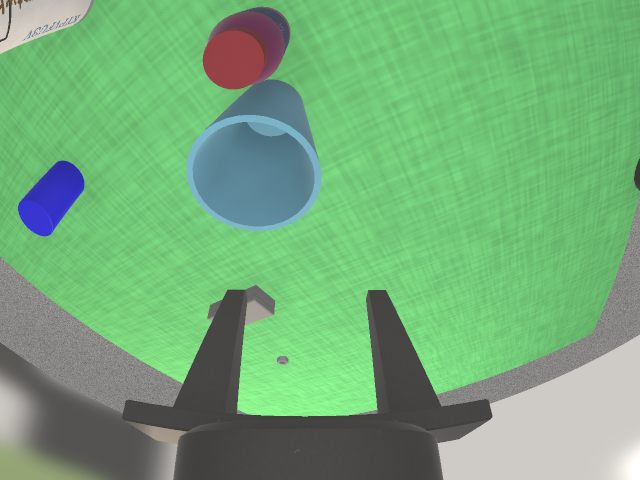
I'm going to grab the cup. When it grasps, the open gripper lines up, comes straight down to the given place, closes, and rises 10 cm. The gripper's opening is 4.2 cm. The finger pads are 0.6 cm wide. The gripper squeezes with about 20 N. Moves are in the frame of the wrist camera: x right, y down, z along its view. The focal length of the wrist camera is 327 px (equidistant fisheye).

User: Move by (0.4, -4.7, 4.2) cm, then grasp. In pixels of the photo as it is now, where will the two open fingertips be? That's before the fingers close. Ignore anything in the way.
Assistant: (273, 180) and (361, 181)

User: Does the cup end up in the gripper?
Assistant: No.

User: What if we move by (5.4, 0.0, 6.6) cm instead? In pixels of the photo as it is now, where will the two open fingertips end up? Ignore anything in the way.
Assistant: (371, 274) and (442, 273)

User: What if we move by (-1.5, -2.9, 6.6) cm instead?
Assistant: (245, 221) and (321, 221)

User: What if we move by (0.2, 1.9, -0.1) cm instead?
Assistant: (252, 347) and (371, 347)

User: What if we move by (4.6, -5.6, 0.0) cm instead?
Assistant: (378, 135) and (482, 145)

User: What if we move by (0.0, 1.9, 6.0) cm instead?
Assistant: (272, 310) and (350, 310)

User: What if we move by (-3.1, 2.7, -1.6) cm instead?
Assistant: (154, 373) and (275, 383)

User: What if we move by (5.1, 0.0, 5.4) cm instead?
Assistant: (369, 276) and (445, 275)

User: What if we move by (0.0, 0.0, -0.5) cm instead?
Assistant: (243, 296) and (369, 296)
